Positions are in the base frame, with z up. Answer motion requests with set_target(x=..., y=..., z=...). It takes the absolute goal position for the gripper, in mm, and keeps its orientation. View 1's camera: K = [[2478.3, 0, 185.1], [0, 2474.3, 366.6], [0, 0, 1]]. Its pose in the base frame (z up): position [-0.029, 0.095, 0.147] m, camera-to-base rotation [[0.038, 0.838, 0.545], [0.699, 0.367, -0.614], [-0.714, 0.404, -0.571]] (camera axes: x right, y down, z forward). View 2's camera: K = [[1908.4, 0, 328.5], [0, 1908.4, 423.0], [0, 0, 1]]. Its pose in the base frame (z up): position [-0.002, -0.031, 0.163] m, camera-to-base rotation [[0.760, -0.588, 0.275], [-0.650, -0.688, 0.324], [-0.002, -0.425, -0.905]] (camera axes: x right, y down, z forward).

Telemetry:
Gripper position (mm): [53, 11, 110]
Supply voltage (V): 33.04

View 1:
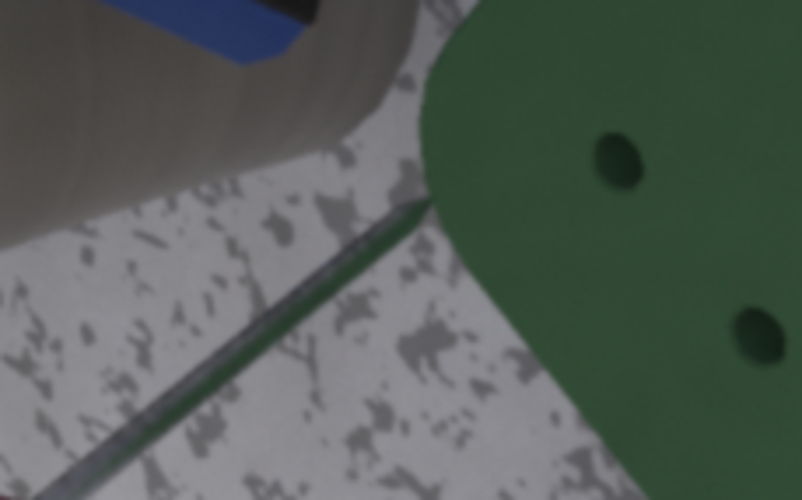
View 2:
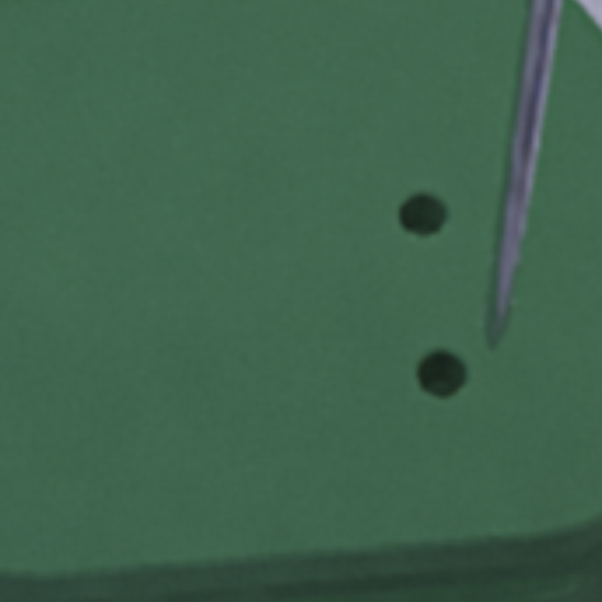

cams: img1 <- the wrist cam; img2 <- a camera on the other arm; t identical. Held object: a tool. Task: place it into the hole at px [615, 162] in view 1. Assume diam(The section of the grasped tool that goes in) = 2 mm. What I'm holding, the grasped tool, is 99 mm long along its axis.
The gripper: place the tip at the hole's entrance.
set_target(x=54, y=16, z=98)
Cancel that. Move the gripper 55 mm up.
set_target(x=53, y=11, z=165)
